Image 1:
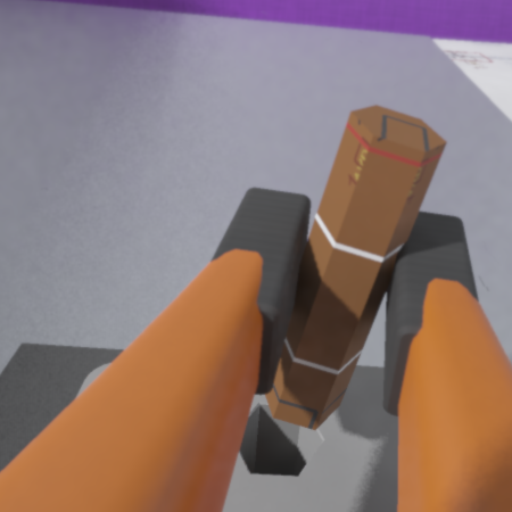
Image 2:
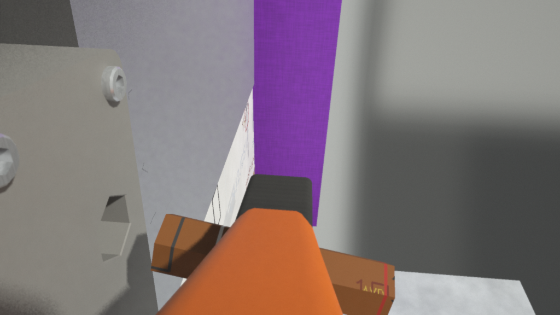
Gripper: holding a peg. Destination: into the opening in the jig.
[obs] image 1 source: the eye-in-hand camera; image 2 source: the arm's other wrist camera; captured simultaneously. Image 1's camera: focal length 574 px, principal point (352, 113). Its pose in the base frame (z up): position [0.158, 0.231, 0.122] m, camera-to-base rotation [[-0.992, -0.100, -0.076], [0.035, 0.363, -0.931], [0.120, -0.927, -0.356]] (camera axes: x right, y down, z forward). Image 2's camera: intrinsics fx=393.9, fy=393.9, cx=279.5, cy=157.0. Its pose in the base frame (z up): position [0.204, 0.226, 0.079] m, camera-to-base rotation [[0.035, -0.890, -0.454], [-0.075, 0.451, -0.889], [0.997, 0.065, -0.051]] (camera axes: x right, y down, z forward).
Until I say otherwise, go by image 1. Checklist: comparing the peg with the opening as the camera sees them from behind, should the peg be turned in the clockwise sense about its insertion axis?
No

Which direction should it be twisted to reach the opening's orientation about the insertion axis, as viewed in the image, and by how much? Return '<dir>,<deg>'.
counterclockwise,6

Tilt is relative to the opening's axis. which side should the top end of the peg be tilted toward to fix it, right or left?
left

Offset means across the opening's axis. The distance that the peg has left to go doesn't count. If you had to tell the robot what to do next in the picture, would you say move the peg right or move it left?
I'd say move it left.

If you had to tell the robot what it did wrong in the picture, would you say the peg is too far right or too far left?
I'd say it's too far right.
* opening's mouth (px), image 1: (278, 436)
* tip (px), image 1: (300, 393)
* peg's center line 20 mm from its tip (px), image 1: (341, 283)
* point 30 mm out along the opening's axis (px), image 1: (295, 268)
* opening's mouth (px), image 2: (115, 227)
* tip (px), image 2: (162, 240)
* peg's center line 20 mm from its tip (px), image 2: (265, 264)
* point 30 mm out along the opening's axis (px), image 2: (276, 239)
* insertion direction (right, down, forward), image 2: [-1.00, -0.06, 0.05]
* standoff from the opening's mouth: 8.5 mm
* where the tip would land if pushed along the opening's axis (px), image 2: (117, 237)
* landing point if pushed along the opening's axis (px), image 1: (295, 437)
